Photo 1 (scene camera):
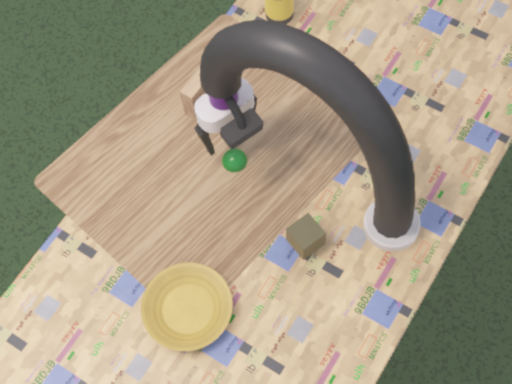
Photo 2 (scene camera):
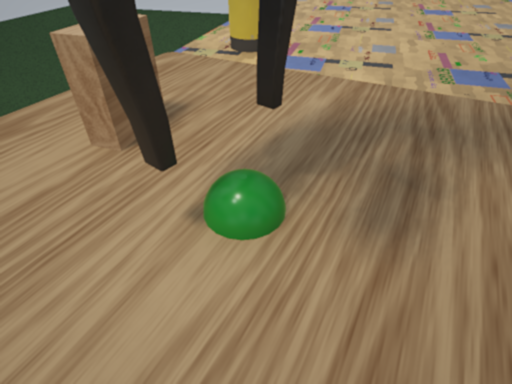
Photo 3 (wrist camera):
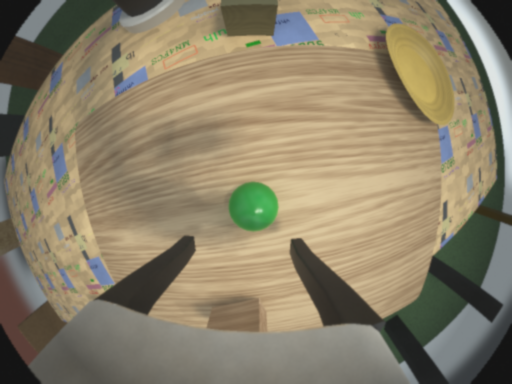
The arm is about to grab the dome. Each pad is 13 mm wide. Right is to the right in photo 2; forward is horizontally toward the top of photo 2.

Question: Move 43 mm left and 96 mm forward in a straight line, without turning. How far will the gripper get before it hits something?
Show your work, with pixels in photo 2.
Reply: Path of the gripper's tip: [222, 129] to [175, 68]
Height above the table: 39 mm to 39 mm
After 94 mm, a finger hits the tall block at [98, 31].
Answer: About 94 mm
